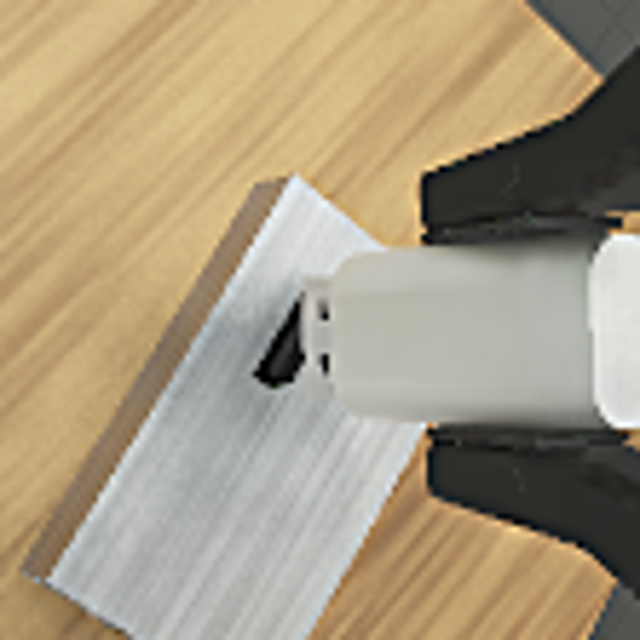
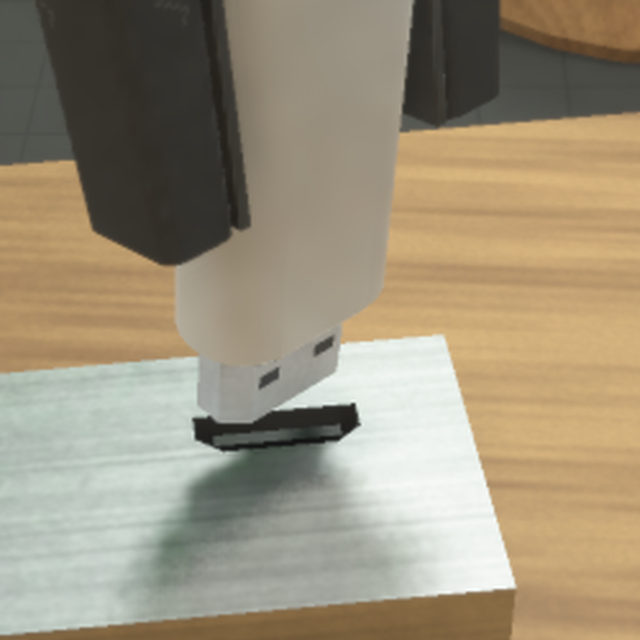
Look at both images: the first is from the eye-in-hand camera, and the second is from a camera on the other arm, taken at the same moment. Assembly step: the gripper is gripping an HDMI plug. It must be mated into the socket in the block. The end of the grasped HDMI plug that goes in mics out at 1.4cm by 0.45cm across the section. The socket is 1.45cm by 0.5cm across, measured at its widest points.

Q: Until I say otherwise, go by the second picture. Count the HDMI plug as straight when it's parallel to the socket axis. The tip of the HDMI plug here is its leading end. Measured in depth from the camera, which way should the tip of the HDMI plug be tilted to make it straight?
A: Toward the camera
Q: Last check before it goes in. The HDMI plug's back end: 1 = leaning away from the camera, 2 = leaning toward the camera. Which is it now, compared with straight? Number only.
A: 2
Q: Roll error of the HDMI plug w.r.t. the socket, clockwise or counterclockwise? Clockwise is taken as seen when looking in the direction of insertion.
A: counterclockwise
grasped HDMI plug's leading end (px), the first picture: [317, 337]
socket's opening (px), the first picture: [296, 337]
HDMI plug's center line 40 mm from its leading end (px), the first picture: [564, 332]
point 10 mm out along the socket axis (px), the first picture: [340, 336]
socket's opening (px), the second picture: [277, 428]
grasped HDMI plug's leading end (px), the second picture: [276, 385]
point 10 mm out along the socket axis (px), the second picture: [275, 336]
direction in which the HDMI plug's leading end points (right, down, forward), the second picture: [-0.02, 0.65, 0.76]
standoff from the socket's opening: 5 mm
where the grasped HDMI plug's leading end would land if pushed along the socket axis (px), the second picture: [277, 429]
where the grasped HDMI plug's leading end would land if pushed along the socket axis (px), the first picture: [297, 338]
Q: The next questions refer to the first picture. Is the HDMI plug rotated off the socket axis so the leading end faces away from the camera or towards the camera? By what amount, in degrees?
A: towards, 5°
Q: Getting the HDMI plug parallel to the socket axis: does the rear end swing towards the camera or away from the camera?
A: towards
